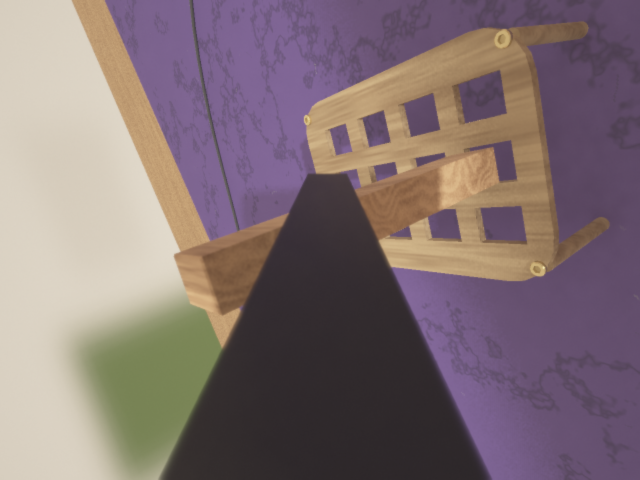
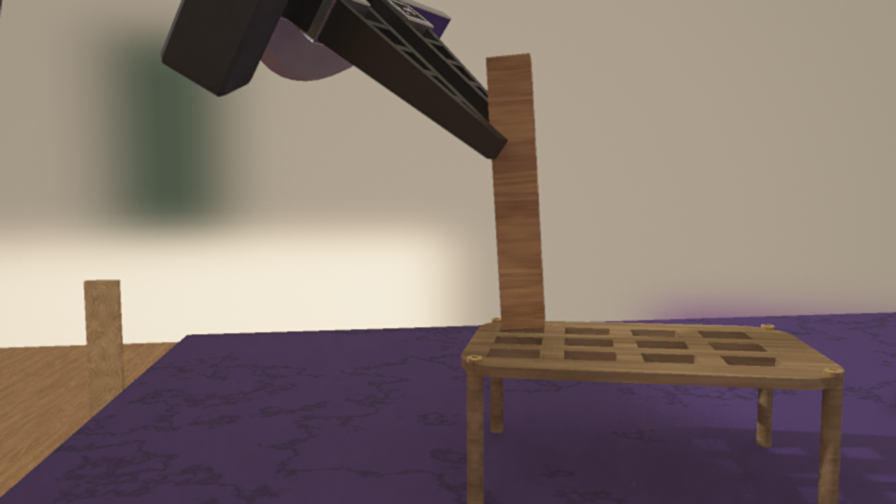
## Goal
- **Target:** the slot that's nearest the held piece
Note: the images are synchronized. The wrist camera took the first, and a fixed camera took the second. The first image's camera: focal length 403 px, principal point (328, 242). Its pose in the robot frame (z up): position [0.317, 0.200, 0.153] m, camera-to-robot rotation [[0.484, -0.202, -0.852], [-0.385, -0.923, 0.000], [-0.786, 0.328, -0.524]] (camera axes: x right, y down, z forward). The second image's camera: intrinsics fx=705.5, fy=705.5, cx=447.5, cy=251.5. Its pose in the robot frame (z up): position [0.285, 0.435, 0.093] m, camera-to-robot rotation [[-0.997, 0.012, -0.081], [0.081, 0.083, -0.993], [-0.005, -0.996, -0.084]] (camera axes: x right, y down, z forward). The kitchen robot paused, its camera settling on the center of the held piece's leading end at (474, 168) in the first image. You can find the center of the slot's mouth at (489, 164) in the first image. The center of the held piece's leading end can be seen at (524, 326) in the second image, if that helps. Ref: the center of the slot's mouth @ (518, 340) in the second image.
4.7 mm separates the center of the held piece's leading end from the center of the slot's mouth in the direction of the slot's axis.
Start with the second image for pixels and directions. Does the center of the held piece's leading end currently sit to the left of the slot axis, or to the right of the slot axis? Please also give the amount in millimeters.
1.9 mm right
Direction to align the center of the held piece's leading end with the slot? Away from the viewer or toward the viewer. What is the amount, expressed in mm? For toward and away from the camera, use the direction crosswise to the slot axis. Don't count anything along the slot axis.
0.3 mm away
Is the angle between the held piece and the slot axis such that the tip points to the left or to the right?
right
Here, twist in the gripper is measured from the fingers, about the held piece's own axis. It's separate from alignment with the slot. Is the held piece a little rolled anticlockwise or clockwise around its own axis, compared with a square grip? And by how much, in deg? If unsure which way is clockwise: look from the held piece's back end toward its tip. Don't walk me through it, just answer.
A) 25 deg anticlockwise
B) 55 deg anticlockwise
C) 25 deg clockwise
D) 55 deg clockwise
A
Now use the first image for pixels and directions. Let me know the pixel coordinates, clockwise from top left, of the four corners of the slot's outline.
(463, 148), (511, 140), (517, 181), (470, 185)
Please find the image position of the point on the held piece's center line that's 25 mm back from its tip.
(423, 189)
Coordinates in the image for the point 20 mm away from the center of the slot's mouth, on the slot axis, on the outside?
(447, 180)
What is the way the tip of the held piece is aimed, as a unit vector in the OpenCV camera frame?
[0.75, -0.33, 0.57]
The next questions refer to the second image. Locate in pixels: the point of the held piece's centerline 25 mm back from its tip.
(519, 252)
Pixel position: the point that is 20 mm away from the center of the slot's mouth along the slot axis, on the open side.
(518, 281)
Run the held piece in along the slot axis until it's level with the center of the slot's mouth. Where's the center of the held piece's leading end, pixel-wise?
(523, 340)
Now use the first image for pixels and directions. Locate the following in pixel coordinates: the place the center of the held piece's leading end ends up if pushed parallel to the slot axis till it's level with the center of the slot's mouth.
(483, 164)
